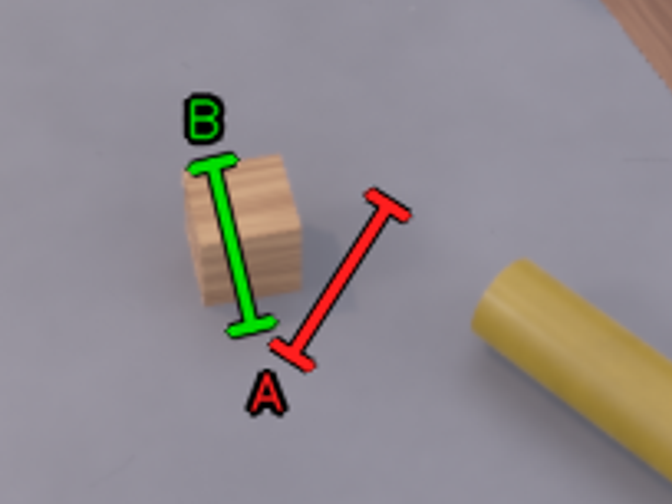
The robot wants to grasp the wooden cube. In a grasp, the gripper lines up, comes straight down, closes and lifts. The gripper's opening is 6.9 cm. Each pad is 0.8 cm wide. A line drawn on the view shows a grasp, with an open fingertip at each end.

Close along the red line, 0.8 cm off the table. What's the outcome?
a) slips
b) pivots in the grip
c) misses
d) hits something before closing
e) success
c
